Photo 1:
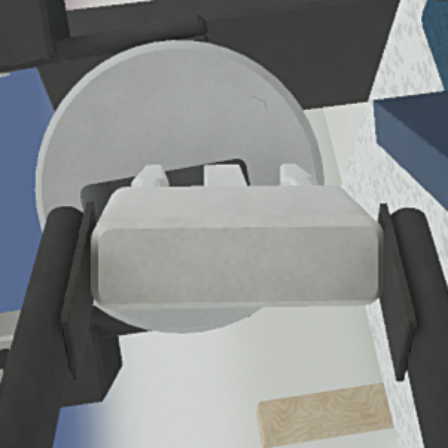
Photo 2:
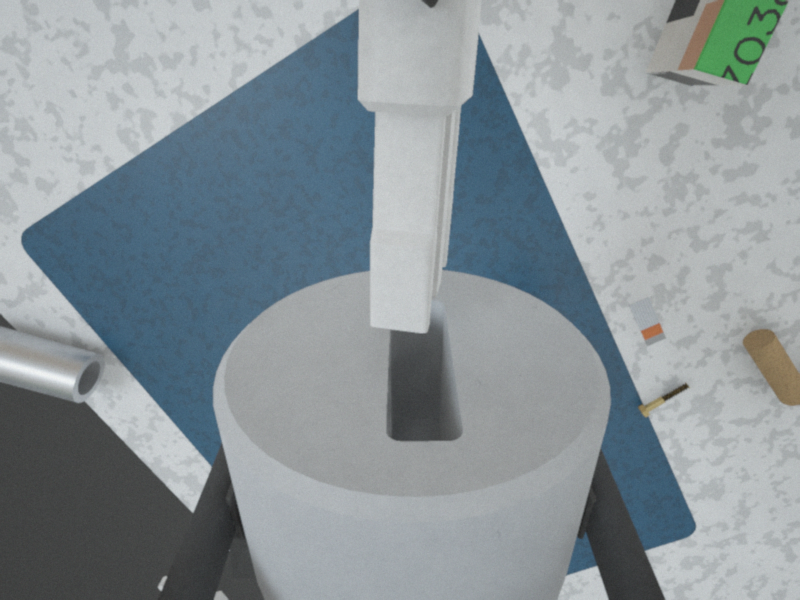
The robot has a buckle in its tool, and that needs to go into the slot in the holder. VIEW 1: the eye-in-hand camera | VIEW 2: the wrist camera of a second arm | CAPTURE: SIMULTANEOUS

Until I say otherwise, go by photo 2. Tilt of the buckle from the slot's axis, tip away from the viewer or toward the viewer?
toward

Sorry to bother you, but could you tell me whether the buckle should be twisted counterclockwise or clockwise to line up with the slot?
Counterclockwise

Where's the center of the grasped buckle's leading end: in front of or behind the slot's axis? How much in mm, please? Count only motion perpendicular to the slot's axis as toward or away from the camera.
10.9 mm behind

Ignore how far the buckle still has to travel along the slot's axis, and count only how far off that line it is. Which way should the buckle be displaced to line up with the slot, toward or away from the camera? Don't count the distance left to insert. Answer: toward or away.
toward

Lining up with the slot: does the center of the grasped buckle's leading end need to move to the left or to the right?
right

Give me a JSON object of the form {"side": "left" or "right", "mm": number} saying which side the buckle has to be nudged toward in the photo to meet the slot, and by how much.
{"side": "right", "mm": 1.0}
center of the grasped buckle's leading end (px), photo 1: [221, 185]
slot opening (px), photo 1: [165, 195]
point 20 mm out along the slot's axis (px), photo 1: [150, 217]
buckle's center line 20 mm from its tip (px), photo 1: [227, 211]
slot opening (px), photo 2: [420, 356]
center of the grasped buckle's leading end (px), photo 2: [414, 288]
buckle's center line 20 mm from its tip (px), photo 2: [422, 154]
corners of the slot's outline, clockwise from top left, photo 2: [390, 300], [443, 300], [464, 441], [385, 441]
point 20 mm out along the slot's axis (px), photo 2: [422, 220]
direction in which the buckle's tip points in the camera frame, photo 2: [-0.05, 0.91, 0.42]
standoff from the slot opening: 4.8 mm
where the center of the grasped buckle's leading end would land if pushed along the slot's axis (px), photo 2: [413, 315]
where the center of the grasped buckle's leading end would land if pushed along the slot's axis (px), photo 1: [222, 181]

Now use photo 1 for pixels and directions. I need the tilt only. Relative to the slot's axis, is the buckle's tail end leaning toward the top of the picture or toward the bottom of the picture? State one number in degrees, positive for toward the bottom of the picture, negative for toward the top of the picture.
+2
